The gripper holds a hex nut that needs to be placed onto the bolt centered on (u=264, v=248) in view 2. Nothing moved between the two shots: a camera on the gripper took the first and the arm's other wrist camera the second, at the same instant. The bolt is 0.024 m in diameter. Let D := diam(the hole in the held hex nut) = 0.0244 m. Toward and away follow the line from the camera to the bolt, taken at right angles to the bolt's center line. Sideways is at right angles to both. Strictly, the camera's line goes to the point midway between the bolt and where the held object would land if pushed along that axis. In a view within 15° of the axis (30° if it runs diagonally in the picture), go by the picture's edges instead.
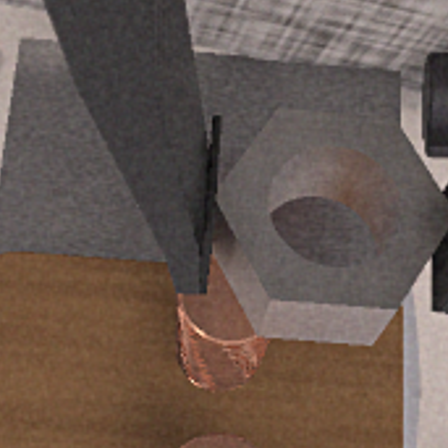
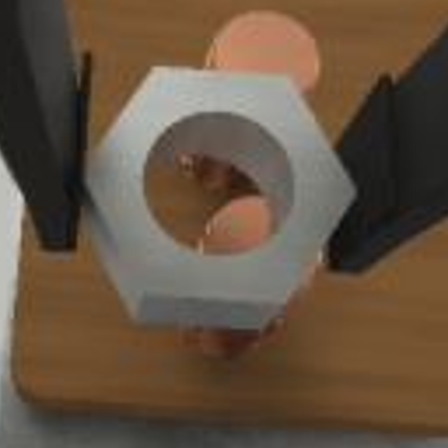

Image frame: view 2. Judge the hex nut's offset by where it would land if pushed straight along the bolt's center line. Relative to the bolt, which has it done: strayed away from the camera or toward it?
toward

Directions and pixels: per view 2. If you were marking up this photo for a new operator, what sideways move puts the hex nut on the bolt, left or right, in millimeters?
Right, 12.8 mm

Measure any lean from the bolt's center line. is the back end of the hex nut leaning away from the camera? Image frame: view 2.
no
